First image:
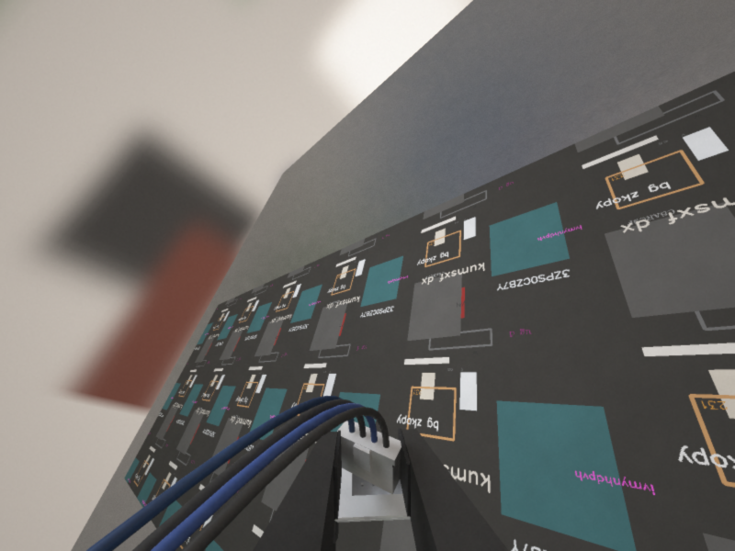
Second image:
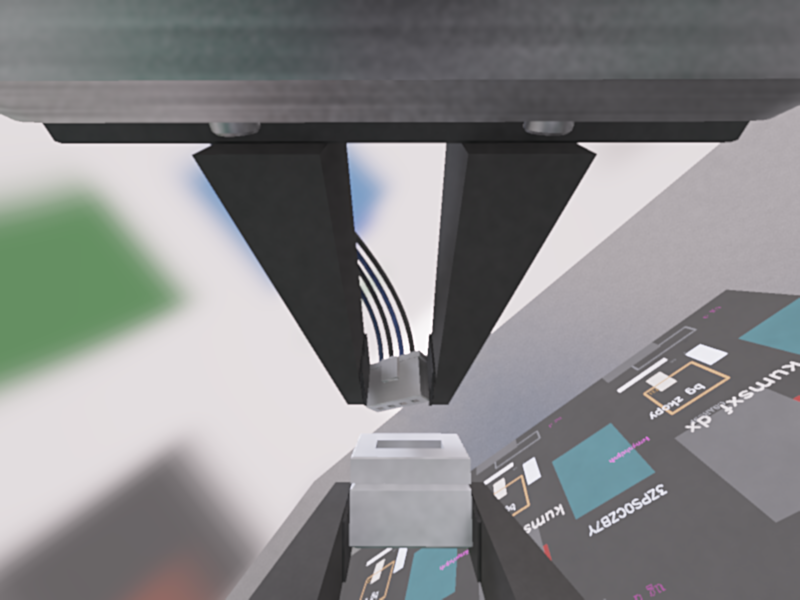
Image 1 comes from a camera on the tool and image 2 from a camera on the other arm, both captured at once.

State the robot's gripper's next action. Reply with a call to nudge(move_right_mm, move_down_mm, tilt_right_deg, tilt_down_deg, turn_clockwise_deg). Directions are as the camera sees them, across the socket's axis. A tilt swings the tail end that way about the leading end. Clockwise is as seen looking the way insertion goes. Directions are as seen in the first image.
nudge(3.7, 1.5, 2, 31, -31)

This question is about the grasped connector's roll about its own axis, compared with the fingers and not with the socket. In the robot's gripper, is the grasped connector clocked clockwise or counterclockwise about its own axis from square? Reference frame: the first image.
clockwise
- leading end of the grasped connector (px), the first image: (369, 472)
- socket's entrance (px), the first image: (379, 482)
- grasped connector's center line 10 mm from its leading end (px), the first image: (369, 448)
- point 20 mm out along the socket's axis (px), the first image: (382, 473)
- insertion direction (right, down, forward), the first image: [-0.01, 0.69, 0.73]
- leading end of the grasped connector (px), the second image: (397, 404)
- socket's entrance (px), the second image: (409, 444)
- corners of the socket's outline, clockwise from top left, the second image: (377, 439), (441, 439), (444, 448), (375, 448)
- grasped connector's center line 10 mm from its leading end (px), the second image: (397, 374)
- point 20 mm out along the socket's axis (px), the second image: (409, 376)
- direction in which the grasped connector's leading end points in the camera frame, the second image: [0.02, 0.80, -0.60]
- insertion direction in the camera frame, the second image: [0.00, 1.00, -0.10]
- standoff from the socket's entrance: 1.11 cm
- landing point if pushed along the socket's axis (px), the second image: (397, 442)
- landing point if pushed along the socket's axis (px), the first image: (369, 477)

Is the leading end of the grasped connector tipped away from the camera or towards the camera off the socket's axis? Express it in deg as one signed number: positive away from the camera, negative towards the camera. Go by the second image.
-31
